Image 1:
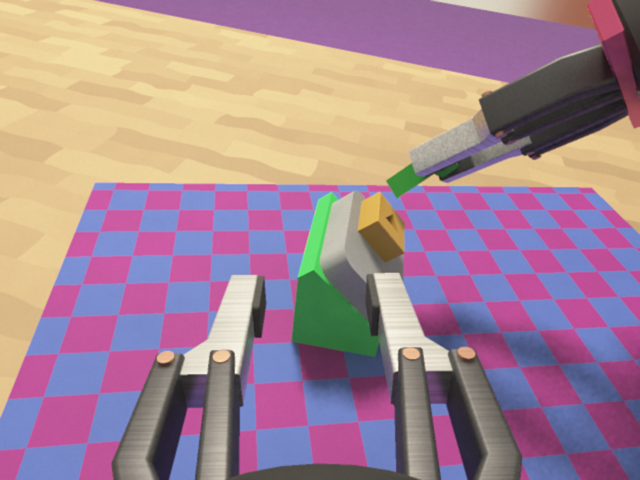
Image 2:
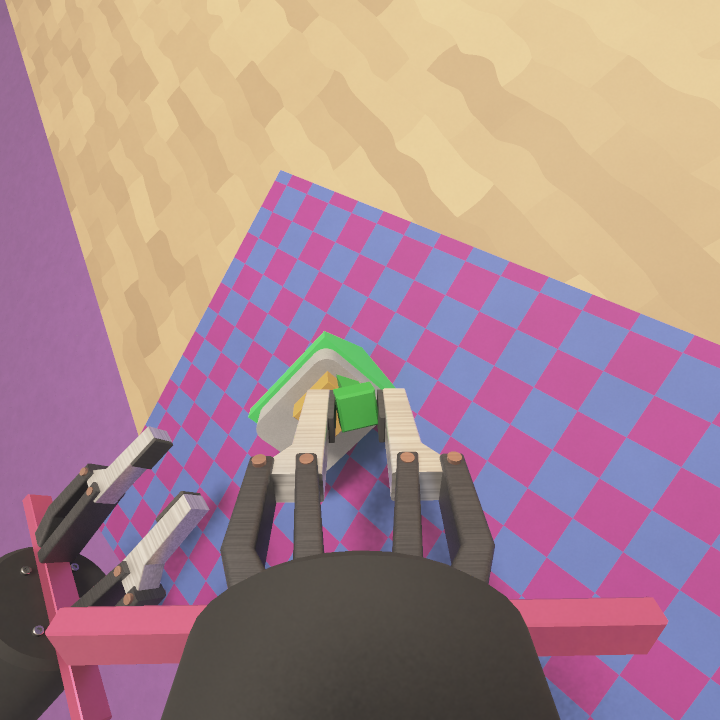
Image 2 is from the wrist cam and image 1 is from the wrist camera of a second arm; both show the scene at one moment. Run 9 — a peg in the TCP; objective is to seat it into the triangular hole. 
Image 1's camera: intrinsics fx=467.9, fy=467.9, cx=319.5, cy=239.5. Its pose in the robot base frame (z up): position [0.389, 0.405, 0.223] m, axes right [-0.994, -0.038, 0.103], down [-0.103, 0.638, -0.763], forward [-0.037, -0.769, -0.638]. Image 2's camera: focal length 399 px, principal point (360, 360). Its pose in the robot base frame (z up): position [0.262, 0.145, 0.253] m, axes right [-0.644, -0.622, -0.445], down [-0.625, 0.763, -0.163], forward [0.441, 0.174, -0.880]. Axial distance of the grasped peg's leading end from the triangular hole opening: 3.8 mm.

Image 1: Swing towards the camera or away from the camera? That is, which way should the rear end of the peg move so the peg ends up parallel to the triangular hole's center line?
Towards
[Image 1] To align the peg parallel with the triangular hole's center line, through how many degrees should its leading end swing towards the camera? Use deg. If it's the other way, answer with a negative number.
-8
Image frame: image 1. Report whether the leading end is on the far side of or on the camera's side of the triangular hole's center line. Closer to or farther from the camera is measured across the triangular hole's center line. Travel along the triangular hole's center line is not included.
Far side
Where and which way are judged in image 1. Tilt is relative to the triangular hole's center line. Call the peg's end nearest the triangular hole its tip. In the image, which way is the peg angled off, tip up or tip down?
Tip down
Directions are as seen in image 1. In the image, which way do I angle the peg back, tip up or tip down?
Tip up
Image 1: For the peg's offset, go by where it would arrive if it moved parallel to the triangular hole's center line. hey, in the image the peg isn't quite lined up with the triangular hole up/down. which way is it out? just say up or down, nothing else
up
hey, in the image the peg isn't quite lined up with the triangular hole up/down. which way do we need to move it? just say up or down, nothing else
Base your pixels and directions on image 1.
down
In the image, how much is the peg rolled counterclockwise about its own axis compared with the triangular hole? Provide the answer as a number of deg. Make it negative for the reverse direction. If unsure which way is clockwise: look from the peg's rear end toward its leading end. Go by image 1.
-38
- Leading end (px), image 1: (392, 190)
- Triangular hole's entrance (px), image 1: (392, 221)
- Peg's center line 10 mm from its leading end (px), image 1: (408, 179)
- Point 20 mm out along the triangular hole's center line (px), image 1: (426, 204)
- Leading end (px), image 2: (345, 384)
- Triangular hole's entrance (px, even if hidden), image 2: (328, 413)
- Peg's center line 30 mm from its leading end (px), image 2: (356, 407)
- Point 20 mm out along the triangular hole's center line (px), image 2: (329, 435)
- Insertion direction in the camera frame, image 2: [-0.10, -0.39, 0.92]
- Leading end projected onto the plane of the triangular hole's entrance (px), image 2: (344, 380)
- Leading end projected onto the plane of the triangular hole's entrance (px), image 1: (386, 193)
